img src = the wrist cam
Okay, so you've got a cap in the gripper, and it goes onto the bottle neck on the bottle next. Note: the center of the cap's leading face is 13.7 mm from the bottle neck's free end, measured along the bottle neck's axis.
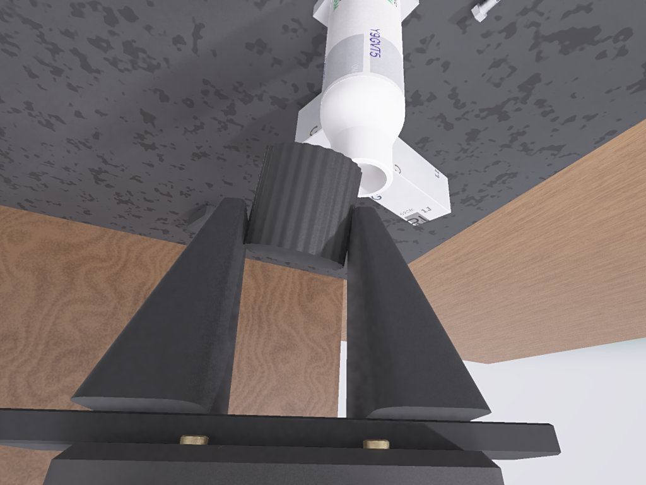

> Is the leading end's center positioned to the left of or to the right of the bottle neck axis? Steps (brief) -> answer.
Leading end at [313, 165], bottle neck at [360, 179]
Gap along the axis ≈ 13.7 mm
Pushed straight on, it lands at [316, 132]
Its miss has a component of 46.0 px to the left
Scale that way ≈ 2.74 px/mm
Offset = 46.0 / 2.74 = 16.8 mm
So: left
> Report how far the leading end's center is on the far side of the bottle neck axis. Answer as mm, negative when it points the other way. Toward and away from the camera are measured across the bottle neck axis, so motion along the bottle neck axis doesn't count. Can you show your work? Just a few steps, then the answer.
Leading end at [313, 165], bottle neck at [360, 179]
Gap along the axis ≈ 13.7 mm
Pushed straight on, it lands at [316, 132]
Its miss has a component of 44.5 px nearer to the camera
Scale that way ≈ 1.79 px/mm
Offset = 44.5 / 1.79 = 24.9 mm
So: -24.9
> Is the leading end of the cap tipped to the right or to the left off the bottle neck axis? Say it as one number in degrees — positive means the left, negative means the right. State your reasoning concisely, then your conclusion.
Leading end at [313, 165]
30 mm back along its center line: [293, 256]
If it were straight, that would be at [305, 249]
The difference has a component of 14.3 px to the left
At about 3.39 px/mm, that's 14.3 / 3.39 = 4.2 mm
Its rear end leans asin(4.2 / 30) = 8° that way, so its leading end points to the right
So: -8
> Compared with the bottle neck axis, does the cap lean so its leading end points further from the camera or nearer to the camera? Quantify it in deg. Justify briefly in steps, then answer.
If it were straight, the cap would be seen about 52° from end-on
It's seen about 69° from end-on
Its rear end leans 69 - 52 = 17° further from the camera, so its leading end points nearer to the camera
So: 17 deg nearer
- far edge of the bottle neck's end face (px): [357, 197]
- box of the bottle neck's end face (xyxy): [329, 160, 391, 197]
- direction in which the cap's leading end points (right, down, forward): [0.20, -0.96, 0.18]
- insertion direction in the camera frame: [0.07, -0.89, 0.45]
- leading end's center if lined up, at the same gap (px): [359, 209]
